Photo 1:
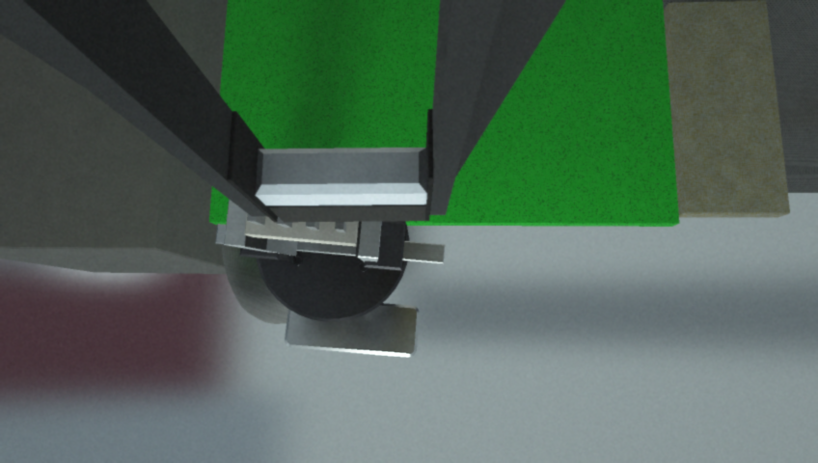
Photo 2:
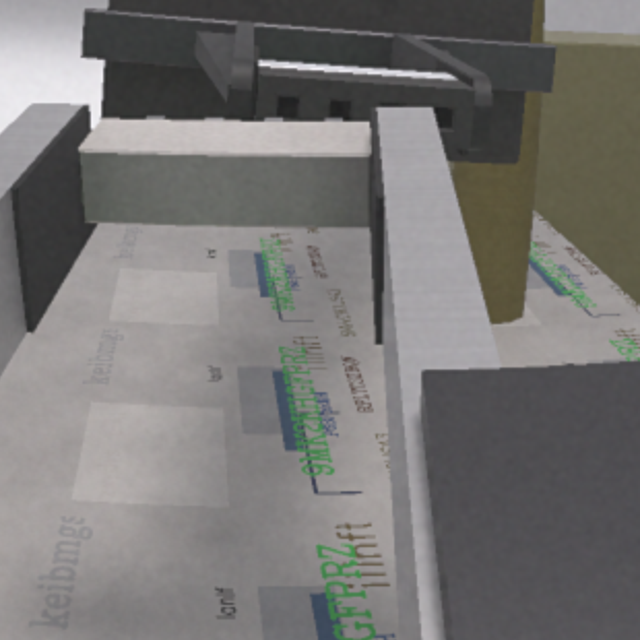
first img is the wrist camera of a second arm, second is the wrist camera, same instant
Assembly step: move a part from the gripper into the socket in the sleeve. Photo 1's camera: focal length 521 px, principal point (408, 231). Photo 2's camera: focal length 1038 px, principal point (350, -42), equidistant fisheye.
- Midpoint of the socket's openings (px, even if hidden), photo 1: (354, 202)
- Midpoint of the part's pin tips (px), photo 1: (295, 220)
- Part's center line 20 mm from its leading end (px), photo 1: (305, 226)
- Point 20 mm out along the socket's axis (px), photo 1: (363, 222)
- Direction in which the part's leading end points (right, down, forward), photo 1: [0.07, -0.07, -1.00]
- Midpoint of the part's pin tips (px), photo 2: (244, 126)
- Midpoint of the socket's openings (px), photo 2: (366, 113)
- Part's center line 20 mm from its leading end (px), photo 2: (227, 177)
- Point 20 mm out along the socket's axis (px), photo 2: (381, 135)
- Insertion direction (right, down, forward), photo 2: [-0.09, 0.00, 1.00]
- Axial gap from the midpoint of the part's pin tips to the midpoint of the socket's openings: 19.0 mm
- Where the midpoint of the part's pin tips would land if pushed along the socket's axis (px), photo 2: (245, 106)
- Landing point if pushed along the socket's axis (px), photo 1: (277, 202)

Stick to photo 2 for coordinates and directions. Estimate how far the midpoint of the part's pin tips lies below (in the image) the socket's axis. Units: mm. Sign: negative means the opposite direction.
-1.3

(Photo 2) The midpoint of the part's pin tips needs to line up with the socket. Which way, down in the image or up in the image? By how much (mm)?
Down, 1.3 mm

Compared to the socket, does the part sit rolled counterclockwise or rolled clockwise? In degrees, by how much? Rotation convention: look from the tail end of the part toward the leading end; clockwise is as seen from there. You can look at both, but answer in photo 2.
Counterclockwise, 5.1 degrees

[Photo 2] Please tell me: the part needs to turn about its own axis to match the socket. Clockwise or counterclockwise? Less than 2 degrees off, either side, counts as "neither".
Clockwise

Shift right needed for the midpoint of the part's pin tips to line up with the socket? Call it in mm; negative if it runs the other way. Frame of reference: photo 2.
18.4

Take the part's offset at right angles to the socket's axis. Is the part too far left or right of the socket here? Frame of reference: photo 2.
left

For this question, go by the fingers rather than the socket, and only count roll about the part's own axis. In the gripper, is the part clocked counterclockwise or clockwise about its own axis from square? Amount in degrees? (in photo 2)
0.0 degrees

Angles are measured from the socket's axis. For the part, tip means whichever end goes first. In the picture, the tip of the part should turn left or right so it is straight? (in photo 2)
left

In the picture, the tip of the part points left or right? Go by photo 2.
right

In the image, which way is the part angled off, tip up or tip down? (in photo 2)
Tip up

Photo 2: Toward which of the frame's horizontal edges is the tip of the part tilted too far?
Toward the top edge
